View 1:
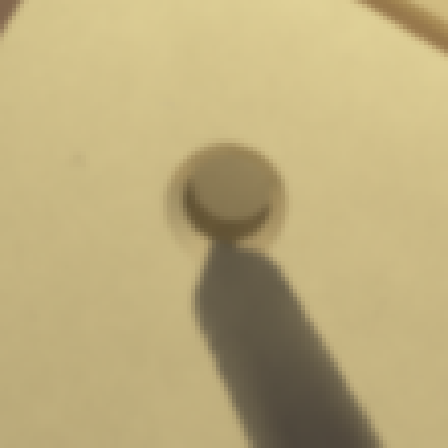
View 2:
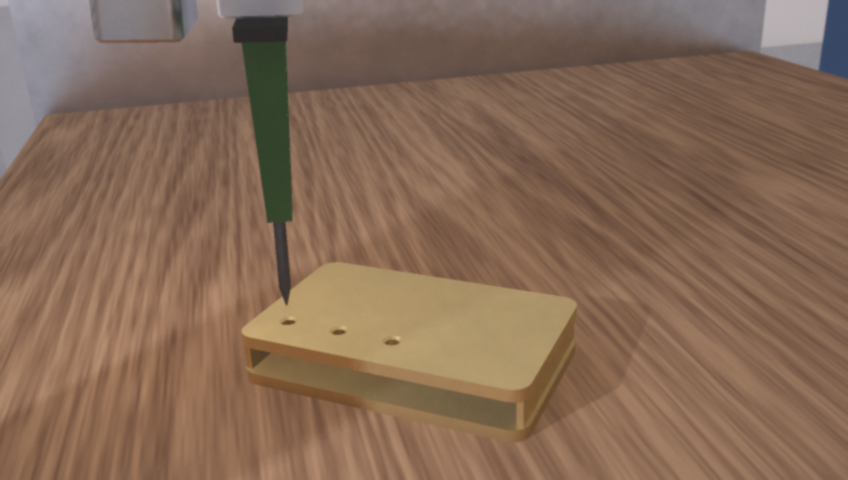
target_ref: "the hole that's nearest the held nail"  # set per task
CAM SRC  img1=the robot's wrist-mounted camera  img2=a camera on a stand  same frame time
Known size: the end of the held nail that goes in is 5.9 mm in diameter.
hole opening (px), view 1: (225, 204)
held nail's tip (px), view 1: (214, 247)
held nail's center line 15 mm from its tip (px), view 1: (260, 338)
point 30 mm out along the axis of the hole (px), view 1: (166, 396)
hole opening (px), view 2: (288, 320)
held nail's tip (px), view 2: (286, 305)
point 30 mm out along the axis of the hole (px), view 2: (281, 263)
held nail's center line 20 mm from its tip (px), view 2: (282, 263)
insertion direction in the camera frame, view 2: [0.04, 0.92, 0.39]
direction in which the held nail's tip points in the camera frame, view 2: [0.07, 0.99, 0.11]
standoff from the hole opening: 8 mm
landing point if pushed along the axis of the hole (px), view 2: (288, 320)
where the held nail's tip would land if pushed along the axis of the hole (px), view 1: (227, 204)

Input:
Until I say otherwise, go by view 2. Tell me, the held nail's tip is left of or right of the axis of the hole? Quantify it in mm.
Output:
0 mm

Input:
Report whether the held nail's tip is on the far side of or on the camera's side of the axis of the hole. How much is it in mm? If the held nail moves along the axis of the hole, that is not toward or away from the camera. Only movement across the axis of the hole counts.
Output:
0 mm

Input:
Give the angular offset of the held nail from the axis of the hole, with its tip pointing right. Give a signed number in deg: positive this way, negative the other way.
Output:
-1

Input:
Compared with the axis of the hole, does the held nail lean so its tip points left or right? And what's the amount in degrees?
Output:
1° left

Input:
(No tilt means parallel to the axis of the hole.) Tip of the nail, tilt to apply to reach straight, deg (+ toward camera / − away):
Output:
-17°

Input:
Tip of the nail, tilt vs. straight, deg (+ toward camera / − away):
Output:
17°
